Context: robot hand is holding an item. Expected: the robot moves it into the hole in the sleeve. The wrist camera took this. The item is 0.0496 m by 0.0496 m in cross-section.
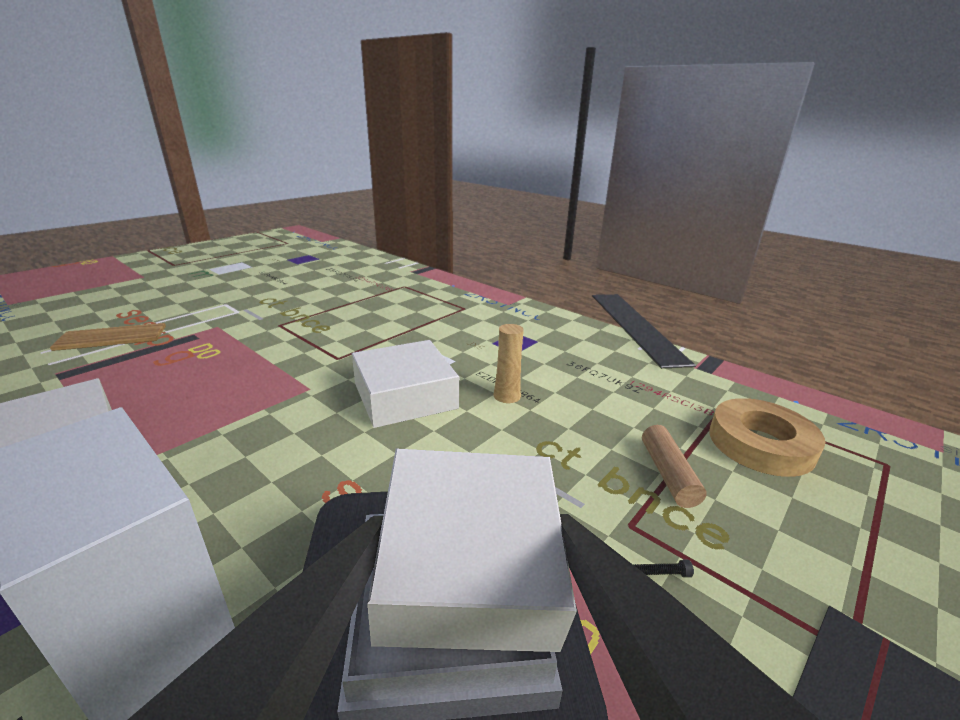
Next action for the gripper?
Tilt the item's tail end 3° to the left and 7° further from the camera, pivoting on its bottom. Roll it 5° anticlockwise, as seen from its tail end. Move the item 6.1 mm to the left. Then slide it straight in.
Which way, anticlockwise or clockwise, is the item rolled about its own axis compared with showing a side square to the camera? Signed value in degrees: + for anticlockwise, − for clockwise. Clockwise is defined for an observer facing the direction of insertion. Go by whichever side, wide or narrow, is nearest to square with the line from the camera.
6
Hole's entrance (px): (447, 577)
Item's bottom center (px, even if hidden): (467, 562)
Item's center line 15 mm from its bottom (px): (471, 533)
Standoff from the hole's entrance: 6.5 mm
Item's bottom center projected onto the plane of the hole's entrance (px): (467, 576)
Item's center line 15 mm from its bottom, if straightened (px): (468, 527)
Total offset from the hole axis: 6.1 mm
